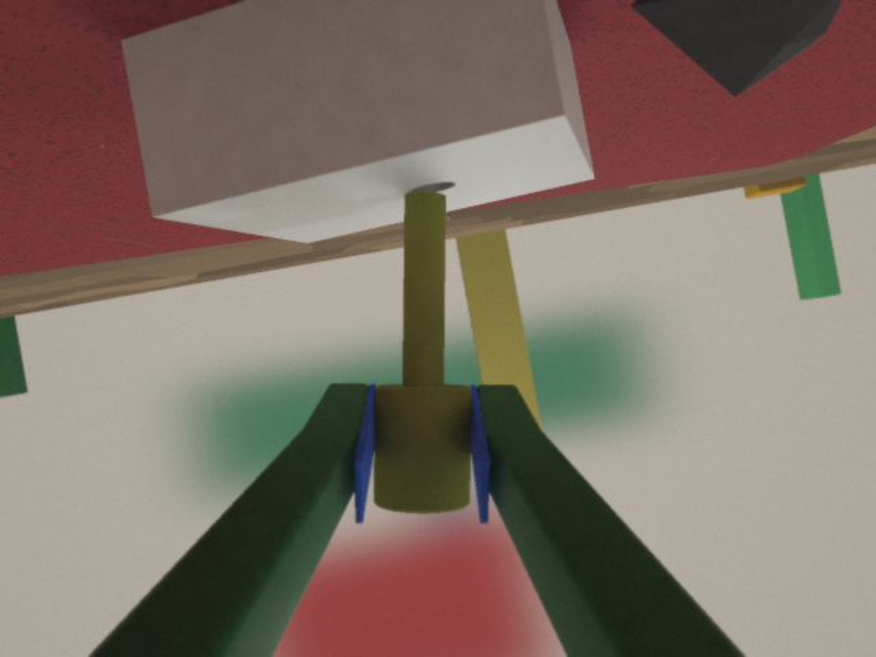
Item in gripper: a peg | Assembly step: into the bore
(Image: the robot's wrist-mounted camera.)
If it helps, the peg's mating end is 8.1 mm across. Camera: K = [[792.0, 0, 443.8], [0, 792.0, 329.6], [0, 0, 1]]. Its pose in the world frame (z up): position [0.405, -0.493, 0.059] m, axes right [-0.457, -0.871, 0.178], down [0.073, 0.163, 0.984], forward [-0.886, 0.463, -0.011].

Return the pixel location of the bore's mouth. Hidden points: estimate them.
[432, 188]
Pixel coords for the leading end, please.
[425, 195]
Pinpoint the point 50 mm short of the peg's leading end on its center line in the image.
[422, 454]
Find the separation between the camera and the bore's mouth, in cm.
15.5 cm
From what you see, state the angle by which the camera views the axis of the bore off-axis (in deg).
79°
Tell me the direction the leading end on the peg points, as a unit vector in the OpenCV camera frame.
[0.01, -1.00, 0.01]
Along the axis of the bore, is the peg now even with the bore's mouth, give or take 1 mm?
Yes
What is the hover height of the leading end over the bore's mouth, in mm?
1 mm
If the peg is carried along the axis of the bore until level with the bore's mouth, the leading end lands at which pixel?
[424, 191]
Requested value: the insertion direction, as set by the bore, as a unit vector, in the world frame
[0.00, 0.00, -1.00]
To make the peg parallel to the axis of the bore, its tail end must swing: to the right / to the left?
Right
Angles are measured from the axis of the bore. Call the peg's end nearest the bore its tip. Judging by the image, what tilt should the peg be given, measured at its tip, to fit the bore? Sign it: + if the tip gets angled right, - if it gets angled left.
-11°
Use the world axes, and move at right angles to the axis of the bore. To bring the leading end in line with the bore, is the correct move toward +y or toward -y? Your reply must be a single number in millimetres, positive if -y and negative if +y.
2
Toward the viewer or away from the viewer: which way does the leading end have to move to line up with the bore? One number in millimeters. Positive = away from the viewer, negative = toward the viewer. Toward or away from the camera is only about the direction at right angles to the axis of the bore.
-1
